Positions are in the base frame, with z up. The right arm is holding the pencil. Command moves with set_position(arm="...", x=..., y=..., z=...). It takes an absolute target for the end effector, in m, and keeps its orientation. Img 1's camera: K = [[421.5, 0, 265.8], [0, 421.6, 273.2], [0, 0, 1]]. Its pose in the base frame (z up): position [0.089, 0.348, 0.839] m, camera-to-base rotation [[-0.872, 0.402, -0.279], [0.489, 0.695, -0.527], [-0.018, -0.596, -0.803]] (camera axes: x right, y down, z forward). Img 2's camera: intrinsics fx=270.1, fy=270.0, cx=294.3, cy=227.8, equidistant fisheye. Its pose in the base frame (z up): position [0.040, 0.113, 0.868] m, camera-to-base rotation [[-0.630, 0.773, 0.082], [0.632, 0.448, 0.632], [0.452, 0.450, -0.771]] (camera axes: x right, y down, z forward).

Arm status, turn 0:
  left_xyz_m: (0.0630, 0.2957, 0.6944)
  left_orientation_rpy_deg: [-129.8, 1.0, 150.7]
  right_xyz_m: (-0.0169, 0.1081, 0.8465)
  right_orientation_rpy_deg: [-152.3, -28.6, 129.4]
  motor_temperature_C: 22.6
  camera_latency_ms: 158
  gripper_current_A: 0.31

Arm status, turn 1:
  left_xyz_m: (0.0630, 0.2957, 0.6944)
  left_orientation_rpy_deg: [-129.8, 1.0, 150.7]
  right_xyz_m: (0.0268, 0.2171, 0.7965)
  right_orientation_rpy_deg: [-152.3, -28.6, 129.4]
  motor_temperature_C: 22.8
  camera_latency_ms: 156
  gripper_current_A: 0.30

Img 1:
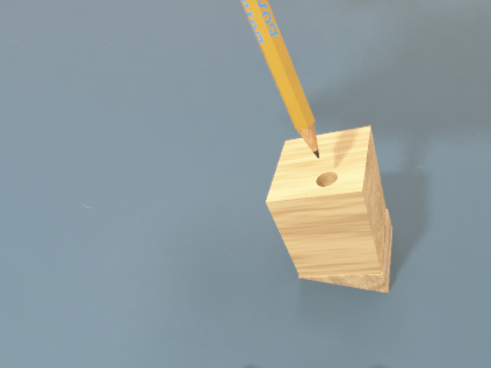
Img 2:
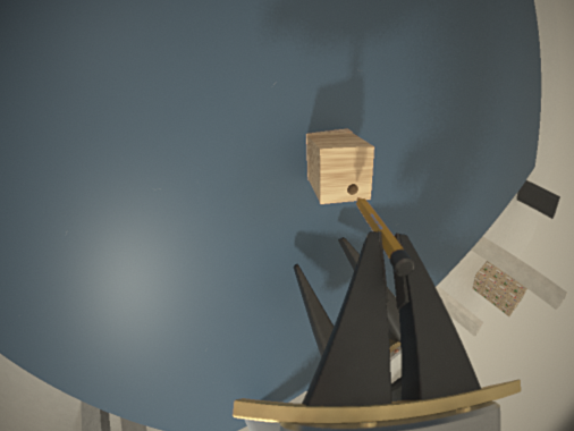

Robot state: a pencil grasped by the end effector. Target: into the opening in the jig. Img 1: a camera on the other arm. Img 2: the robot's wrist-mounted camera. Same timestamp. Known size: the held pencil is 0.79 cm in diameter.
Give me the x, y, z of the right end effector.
(0.0268, 0.2171, 0.7965)
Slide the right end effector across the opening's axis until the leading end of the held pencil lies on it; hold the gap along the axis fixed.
set_position(arm="right", x=0.0258, y=0.2163, z=0.7966)
